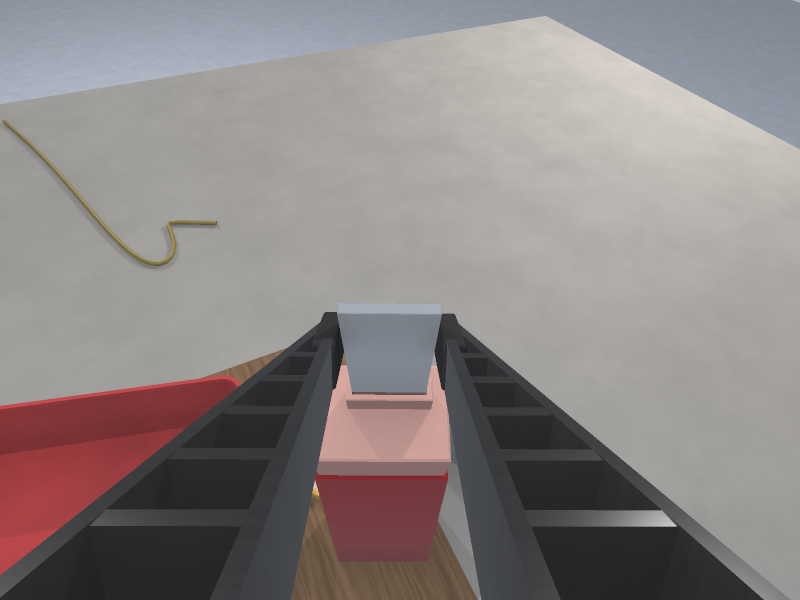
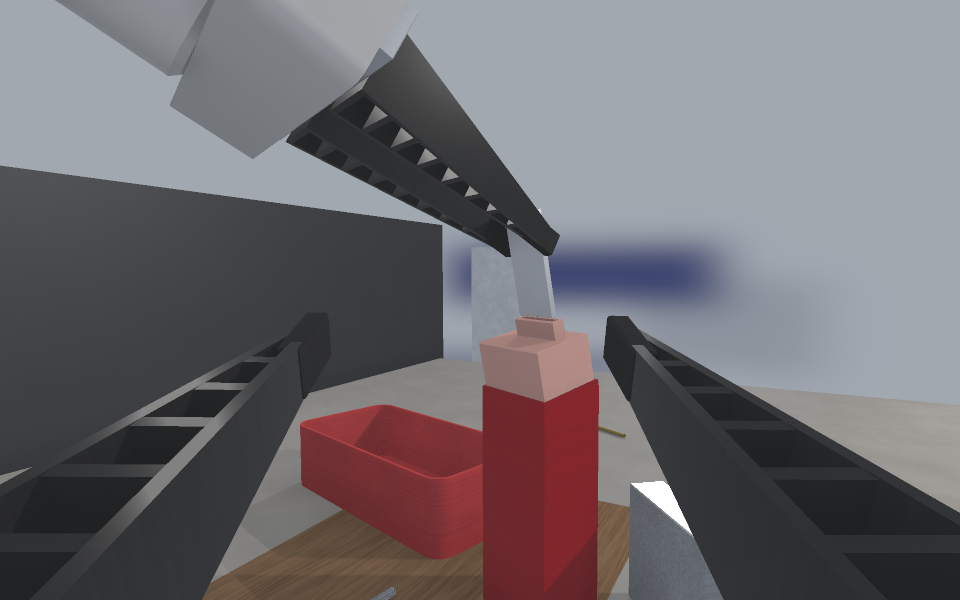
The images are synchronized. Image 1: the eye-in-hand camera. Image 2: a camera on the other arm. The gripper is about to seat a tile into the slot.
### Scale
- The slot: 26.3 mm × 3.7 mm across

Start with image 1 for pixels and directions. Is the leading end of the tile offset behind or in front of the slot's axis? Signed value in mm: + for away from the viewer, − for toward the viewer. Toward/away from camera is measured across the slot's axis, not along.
0.0

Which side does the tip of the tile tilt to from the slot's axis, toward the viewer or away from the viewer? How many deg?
0°

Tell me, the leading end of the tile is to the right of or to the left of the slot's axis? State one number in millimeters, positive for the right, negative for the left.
-0.2
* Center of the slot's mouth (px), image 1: (389, 389)
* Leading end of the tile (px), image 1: (389, 388)
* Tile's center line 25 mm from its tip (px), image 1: (389, 359)
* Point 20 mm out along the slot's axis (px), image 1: (389, 367)
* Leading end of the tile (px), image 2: (537, 316)
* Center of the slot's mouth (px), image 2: (538, 318)
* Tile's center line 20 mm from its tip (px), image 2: (532, 279)
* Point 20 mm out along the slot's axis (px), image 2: (532, 282)
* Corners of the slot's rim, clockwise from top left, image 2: (519, 317), (524, 316), (557, 319), (552, 321)
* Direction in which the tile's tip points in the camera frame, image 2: [0.16, 0.97, 0.17]
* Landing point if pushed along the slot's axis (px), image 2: (538, 318)
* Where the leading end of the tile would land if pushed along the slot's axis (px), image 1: (389, 389)
